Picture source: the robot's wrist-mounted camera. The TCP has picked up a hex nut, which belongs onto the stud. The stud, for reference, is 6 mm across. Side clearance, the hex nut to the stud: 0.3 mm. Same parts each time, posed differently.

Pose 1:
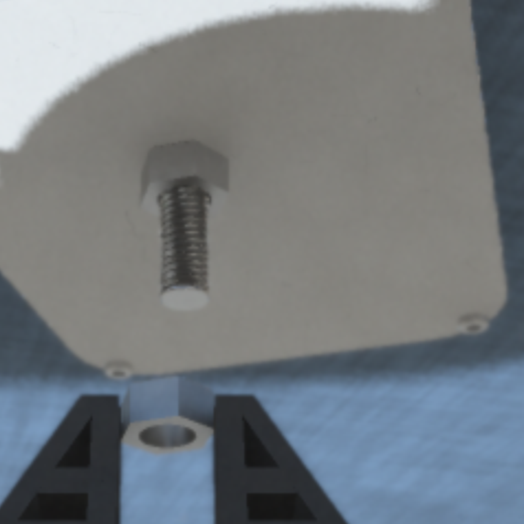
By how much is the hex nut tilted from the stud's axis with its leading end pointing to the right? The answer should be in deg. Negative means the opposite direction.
-0.7
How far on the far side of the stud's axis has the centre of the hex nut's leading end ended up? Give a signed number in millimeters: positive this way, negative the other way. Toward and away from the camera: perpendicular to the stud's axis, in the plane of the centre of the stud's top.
2.2
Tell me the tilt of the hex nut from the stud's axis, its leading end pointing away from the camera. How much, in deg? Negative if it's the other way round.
2.6
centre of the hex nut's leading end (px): (166, 395)
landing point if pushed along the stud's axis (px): (166, 309)

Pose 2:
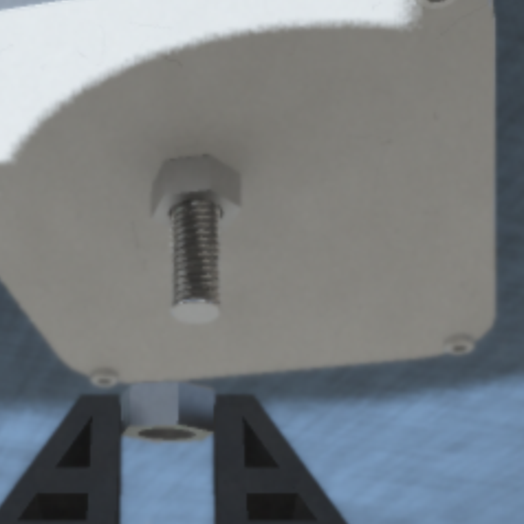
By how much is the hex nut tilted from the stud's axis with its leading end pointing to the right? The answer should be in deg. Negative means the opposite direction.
1.1
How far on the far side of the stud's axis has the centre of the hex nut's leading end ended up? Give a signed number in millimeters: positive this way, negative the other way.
0.5
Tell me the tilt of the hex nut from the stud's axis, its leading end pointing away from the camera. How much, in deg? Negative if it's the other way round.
-10.0
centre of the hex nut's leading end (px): (167, 390)
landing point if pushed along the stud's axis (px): (168, 315)

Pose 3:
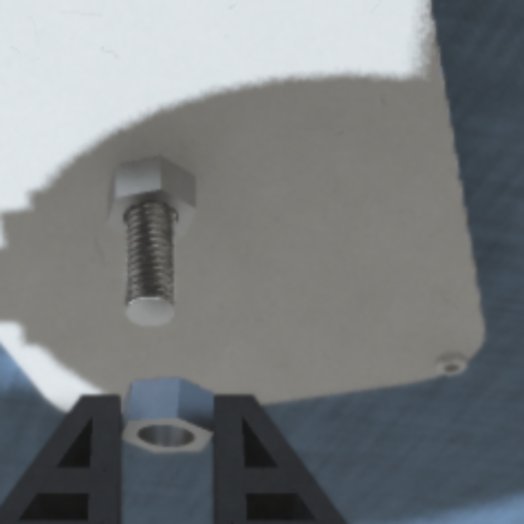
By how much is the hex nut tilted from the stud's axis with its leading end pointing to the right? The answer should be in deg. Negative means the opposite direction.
3.9
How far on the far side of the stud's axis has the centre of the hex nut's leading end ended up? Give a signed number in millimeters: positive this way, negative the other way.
5.1
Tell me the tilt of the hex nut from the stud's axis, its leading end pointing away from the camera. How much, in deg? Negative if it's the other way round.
-4.7
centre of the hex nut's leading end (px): (169, 394)
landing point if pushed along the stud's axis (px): (169, 337)
